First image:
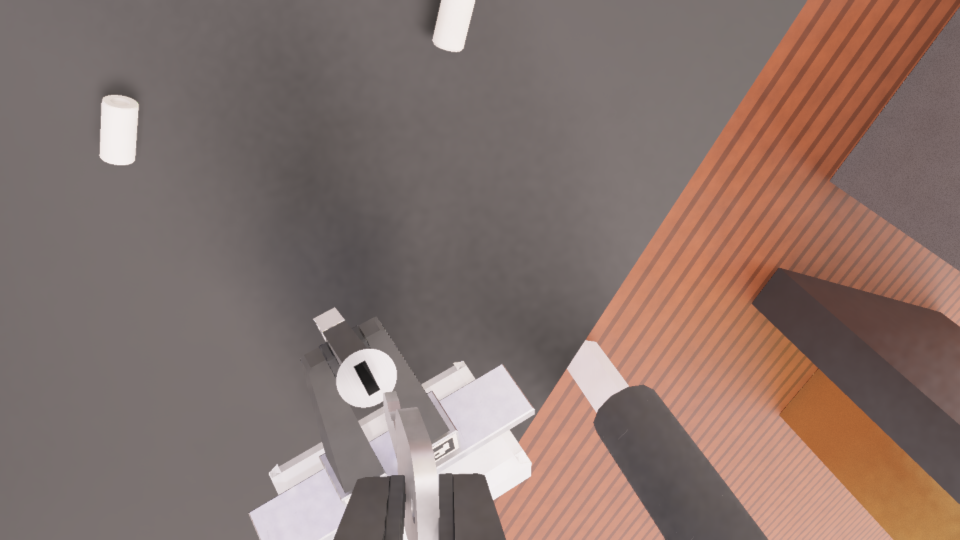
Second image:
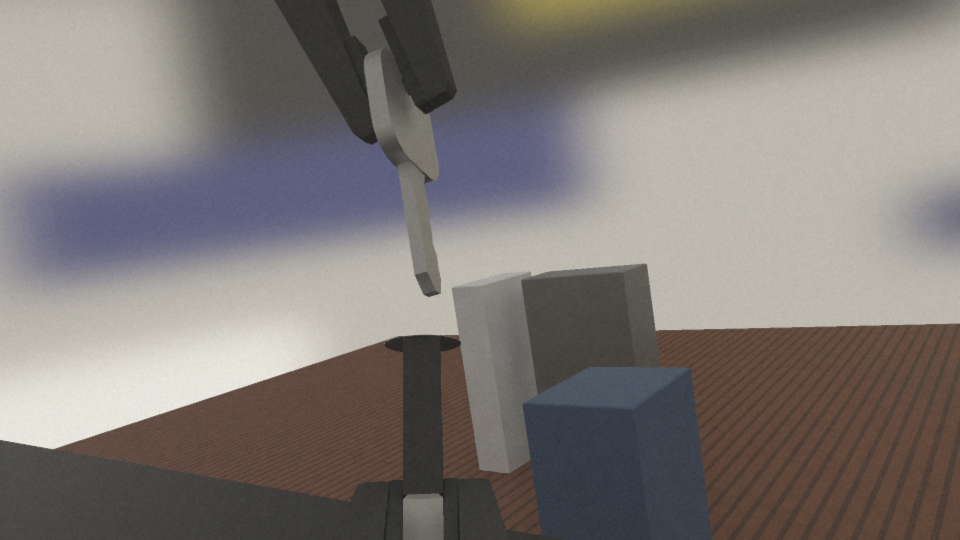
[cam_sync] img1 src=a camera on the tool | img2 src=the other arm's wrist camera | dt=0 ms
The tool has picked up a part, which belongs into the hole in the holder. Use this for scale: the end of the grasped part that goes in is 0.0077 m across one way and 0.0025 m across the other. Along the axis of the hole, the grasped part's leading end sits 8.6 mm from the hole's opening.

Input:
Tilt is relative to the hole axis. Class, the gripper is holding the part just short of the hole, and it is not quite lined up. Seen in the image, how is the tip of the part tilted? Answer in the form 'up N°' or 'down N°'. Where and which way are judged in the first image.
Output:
up 3°
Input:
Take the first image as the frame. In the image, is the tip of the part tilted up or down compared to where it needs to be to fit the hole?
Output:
up
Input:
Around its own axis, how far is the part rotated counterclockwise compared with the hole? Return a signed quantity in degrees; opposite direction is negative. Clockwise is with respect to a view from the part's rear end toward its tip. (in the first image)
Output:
-22
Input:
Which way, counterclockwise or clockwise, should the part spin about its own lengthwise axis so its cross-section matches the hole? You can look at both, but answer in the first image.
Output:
counterclockwise
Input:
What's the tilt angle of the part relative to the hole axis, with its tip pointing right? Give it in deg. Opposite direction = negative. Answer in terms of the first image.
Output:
8
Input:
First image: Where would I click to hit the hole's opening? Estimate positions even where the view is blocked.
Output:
(366,378)
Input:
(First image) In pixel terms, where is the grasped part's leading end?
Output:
(388,397)
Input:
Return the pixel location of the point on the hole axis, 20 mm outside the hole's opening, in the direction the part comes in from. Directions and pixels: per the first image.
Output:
(390,411)
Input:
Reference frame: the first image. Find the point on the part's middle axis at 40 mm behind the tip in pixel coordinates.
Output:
(420,497)
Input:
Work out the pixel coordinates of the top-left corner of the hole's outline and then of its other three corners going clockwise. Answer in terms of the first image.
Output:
(353,366), (365,359), (380,389), (368,396)
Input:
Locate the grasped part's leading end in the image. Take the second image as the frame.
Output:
(432,294)
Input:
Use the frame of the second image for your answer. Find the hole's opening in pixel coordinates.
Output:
(422,344)
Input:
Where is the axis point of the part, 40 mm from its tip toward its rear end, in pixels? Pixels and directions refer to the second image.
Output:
(400,103)
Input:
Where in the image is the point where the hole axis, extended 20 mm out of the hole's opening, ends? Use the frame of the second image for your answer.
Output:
(422,240)
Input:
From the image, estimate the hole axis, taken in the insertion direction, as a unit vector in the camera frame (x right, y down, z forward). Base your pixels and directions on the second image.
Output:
[0.04, 0.95, -0.32]
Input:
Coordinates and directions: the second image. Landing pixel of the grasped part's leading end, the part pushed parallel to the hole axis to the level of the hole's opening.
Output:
(432,340)
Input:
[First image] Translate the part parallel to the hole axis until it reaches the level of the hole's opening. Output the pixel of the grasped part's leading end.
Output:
(379,384)
